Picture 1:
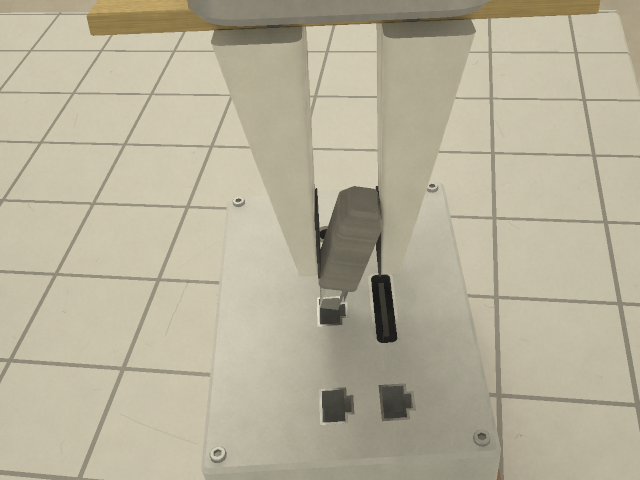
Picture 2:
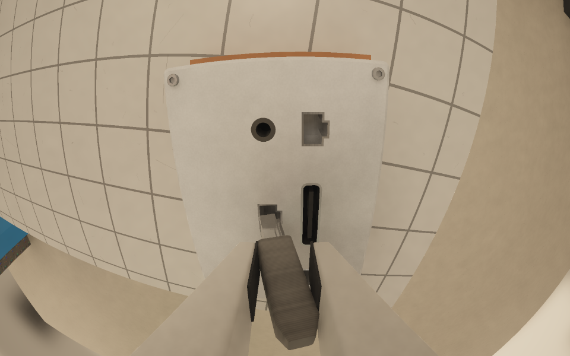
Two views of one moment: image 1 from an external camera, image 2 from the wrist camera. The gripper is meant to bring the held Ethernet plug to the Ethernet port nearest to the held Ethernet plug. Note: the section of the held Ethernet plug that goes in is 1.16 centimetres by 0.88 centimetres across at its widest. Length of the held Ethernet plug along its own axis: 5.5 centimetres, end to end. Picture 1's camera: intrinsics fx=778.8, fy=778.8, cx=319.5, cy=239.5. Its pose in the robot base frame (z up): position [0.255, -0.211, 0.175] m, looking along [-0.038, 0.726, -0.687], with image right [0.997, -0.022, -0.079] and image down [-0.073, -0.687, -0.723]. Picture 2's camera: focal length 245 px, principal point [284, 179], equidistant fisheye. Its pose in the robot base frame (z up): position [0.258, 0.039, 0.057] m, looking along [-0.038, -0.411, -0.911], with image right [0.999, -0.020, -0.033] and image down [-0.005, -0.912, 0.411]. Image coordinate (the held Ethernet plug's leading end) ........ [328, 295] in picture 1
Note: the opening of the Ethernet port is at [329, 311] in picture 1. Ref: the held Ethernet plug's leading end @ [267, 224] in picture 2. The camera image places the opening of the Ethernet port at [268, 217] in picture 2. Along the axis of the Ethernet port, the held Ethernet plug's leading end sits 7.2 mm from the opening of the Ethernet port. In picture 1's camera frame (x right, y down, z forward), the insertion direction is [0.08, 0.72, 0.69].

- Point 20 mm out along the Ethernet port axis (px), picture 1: [325, 273]
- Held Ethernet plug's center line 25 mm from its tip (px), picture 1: [343, 255]
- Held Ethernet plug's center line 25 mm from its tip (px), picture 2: [279, 269]
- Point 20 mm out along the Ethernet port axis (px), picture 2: [263, 244]
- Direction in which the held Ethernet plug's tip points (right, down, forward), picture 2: [-0.23, -0.54, 0.81]
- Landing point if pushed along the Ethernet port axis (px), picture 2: [268, 215]
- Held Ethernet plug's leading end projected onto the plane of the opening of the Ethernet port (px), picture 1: [330, 308]
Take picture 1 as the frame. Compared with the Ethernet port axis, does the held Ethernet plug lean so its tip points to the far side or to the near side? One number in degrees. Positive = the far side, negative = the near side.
+11
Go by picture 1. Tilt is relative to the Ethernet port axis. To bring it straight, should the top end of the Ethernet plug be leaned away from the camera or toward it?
Lean it 11 degrees away from the camera.
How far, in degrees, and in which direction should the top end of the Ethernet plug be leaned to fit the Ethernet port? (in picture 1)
15° to the left
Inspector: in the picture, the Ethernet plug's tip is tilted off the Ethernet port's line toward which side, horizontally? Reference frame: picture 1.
Left
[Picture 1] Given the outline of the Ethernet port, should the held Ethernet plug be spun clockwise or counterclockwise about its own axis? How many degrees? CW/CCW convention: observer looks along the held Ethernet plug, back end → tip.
1° counterclockwise
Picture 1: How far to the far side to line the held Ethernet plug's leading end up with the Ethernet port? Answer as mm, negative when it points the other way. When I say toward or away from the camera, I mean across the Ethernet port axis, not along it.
-1.1
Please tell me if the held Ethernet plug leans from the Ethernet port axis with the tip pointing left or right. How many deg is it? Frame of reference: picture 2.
17° left
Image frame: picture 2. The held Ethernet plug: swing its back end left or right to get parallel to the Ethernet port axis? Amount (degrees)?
17° left
